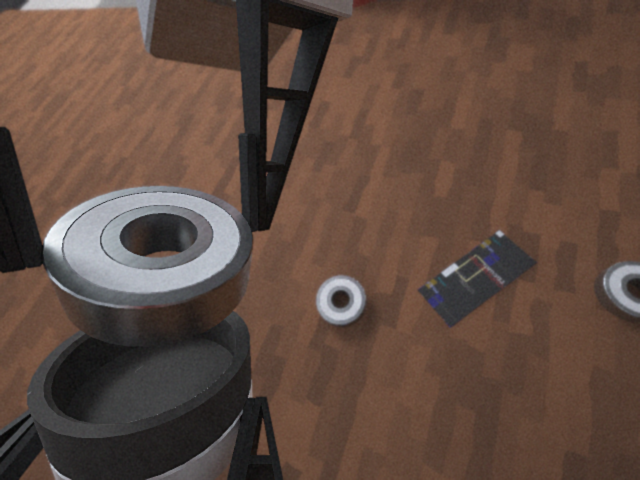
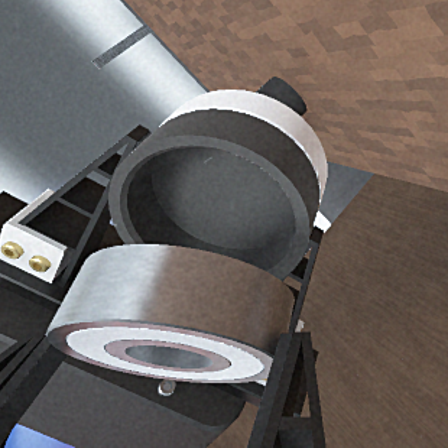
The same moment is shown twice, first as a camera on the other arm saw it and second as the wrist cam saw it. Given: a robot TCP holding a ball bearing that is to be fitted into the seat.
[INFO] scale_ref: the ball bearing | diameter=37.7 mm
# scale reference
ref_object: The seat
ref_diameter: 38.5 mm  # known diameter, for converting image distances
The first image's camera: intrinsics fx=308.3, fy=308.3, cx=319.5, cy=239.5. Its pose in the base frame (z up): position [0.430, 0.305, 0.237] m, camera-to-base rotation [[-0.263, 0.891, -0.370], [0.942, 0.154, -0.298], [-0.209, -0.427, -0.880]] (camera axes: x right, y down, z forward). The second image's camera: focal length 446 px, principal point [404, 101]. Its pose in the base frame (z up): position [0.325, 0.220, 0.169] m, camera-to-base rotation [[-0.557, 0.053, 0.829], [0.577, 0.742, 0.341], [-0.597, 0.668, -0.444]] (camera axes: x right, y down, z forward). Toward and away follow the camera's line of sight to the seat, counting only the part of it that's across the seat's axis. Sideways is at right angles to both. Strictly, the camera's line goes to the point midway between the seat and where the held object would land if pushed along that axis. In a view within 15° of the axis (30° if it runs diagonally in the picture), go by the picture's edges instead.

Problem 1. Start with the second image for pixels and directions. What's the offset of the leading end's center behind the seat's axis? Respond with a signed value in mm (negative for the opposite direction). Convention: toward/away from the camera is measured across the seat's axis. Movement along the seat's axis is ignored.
-2.7

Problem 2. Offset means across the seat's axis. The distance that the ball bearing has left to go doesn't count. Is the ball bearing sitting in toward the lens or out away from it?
in

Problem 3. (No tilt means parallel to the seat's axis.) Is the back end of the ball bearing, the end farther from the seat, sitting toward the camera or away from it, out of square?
Away from it

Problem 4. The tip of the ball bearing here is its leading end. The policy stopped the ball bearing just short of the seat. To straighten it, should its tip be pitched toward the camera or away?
Its tip should be pitched away from the camera.

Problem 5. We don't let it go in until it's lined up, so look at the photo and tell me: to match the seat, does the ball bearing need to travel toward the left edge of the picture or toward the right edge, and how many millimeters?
Toward the left edge, 4.0 mm

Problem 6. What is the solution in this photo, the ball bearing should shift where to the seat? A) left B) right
A

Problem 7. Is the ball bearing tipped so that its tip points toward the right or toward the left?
Its tip points toward the left.

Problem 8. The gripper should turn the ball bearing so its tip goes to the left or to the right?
So the tip goes to the right.

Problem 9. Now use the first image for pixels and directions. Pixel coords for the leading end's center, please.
[165, 272]

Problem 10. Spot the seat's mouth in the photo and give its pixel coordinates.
[153, 348]

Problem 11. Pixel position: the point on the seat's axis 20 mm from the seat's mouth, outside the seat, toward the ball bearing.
[140, 274]

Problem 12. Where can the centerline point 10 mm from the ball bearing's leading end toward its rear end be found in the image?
[161, 239]

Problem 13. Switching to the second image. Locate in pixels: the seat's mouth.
[210, 221]

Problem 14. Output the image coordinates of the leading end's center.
[194, 289]

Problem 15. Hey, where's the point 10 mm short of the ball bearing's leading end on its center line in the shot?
[173, 348]

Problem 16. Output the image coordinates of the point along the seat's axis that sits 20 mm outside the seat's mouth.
[167, 293]

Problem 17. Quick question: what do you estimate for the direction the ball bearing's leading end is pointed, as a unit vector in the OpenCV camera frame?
[0.04, -0.72, 0.69]

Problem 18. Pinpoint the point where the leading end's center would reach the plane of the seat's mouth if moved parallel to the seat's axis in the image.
[231, 221]

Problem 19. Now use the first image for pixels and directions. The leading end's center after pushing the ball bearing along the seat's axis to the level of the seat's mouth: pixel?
[175, 341]
